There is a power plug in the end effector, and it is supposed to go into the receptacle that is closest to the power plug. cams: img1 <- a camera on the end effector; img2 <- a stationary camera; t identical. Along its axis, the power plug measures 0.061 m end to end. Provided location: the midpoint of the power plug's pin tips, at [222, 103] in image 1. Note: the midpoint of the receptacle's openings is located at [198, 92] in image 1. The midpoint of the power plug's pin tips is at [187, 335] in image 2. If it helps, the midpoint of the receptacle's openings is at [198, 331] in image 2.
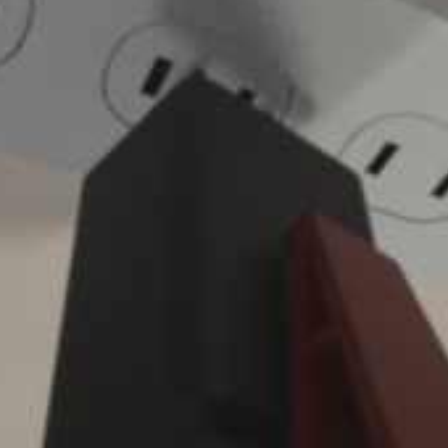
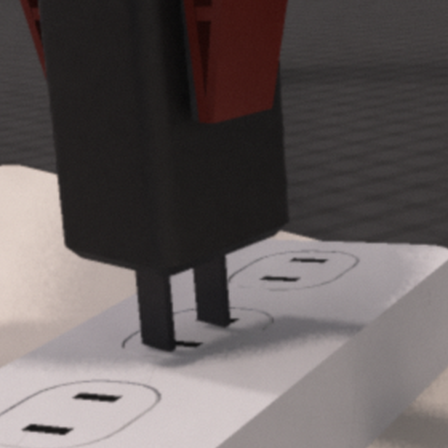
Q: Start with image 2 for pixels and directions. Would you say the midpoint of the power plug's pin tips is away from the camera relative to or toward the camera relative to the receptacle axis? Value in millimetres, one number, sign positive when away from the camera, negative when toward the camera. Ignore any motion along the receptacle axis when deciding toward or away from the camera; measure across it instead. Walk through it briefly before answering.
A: Image 2: tip at [187, 335], receptacle at [198, 331]
Image 1: tip at [222, 103], receptacle at [198, 92]
Let g be the gap along the axis, d the offset away from image 2's camera, and s the offset to the right in image 2
s ≈ -2.0 mm
In image 2 it looks -0.5 mm out along the axis: 0.95 g + 0.3 d = -0.5
In image 1 it looks 3.6 mm across the axis (right is positive): -0.98 d - 0.2 s = 3.6
Solving: g = 0.5 mm, d = -3.3 mm
Final answer: -3.3
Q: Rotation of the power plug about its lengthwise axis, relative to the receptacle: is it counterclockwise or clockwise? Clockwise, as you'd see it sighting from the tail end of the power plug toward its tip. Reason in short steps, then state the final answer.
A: Across its tip, its midline runs from [155, 349] to [217, 322]
Matched to the receptacle, that would run from [165, 351] to [207, 321]
So it's rolled about 16° clockwise
Final answer: Clockwise
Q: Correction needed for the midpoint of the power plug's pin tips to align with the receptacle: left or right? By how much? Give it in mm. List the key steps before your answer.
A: Tip at [187, 335], receptacle at [198, 331]
Gap along the axis ≈ 0.5 mm
Pushed straight in, it lands at [187, 338]
Its miss has a component of 12.1 px left
Scale that way ≈ 6.15 px/mm
Offset = 12.1 / 6.15 = 2.0 mm
Final answer: Right, 2.0 mm
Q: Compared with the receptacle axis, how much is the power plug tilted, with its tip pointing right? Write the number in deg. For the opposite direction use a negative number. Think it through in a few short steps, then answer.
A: Tip at [187, 335]
50 mm back along its center line: [161, 28]
If it were straight, that would be at [155, 26]
The difference has a component of 5.4 px right
At about 6.56 px/mm, that's 5.4 / 6.56 = 0.8 mm
Its tail end leans asin(0.8 / 50) = 1° that way, so its tip points left
Final answer: -1
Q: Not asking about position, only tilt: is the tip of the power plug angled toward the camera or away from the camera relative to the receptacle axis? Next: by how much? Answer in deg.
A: Away, 3 degrees
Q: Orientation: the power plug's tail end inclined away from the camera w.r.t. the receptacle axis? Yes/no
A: No
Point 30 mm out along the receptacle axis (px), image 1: [185, 251]
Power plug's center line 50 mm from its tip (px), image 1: [235, 410]
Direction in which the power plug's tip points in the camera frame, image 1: [-0.14, -0.64, 0.75]
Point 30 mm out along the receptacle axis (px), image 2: [180, 152]
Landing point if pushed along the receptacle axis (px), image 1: [223, 101]
